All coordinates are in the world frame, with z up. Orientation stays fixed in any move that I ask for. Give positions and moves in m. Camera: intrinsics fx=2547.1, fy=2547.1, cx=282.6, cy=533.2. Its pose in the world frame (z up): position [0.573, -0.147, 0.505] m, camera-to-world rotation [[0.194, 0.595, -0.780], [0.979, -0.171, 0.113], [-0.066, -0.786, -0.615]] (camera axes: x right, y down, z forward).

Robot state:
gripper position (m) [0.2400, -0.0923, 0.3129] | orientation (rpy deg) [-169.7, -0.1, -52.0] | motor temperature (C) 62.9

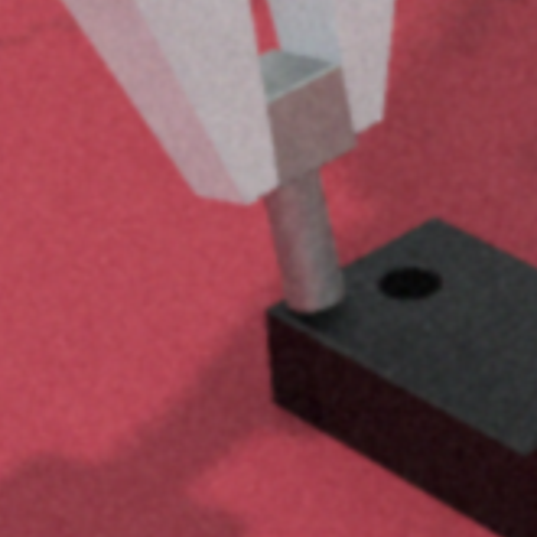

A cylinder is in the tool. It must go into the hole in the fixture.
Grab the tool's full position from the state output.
[0.2400, -0.0923, 0.3129]
